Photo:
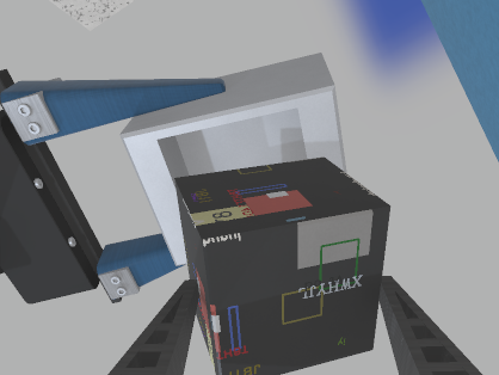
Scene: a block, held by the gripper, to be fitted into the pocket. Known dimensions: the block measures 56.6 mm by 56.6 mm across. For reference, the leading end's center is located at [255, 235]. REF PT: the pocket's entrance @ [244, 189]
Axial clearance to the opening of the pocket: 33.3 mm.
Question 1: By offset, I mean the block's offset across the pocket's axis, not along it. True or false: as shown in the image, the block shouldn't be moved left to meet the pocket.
False
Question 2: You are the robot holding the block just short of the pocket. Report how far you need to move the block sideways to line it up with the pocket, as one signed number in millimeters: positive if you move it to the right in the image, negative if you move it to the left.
-6 mm
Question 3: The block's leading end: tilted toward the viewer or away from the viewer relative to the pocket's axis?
Away
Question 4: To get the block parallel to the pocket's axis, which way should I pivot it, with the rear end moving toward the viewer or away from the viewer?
Away
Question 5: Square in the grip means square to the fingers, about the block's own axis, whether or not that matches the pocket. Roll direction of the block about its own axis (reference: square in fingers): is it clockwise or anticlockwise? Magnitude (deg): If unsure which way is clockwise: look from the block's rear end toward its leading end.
0.1° clockwise
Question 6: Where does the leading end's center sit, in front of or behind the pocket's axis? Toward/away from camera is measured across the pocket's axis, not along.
Behind
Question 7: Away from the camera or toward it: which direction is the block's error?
Away from the camera.
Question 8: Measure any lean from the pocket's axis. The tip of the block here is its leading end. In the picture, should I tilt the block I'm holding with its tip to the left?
No
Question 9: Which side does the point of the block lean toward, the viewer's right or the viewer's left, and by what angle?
The viewer's left, 18.3°
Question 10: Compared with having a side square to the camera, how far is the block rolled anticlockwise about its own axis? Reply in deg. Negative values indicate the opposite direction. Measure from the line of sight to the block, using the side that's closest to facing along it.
-26.9
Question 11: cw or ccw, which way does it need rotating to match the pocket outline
ccw
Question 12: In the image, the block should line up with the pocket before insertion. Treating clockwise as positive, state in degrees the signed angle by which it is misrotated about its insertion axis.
+11.6°
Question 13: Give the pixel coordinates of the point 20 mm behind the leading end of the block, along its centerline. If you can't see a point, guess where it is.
[271, 259]
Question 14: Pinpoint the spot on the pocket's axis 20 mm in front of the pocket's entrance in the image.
[242, 210]
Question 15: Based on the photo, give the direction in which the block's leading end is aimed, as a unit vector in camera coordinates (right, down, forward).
[-0.33, -0.51, 0.79]
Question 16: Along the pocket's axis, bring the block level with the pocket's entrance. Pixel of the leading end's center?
[258, 197]
